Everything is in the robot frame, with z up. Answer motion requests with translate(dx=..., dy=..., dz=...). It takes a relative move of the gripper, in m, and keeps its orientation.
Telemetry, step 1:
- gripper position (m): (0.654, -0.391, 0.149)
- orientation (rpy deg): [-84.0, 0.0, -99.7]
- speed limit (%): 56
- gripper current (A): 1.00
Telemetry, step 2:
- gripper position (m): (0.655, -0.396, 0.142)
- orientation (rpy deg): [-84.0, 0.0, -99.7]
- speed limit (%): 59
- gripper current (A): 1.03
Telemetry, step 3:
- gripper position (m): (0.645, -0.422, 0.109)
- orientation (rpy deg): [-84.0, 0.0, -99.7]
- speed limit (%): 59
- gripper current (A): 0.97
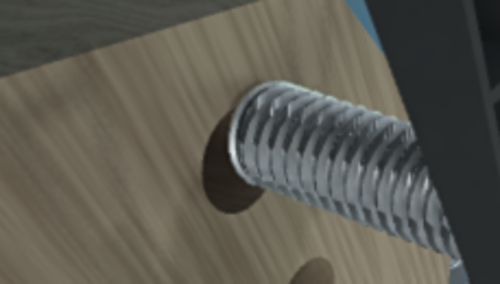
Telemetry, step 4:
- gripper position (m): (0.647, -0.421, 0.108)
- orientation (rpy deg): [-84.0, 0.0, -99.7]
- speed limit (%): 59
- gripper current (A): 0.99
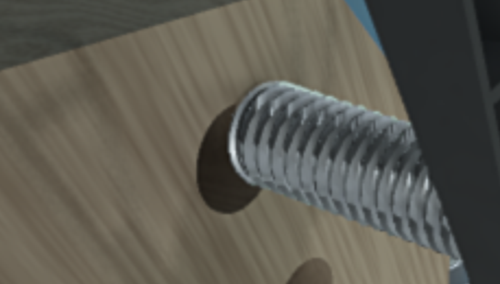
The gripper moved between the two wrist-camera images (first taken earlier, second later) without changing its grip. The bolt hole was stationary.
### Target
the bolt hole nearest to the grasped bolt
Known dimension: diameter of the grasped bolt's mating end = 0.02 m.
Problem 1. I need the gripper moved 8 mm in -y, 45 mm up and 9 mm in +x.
translate(dx=0.009, dy=-0.008, dz=0.045)
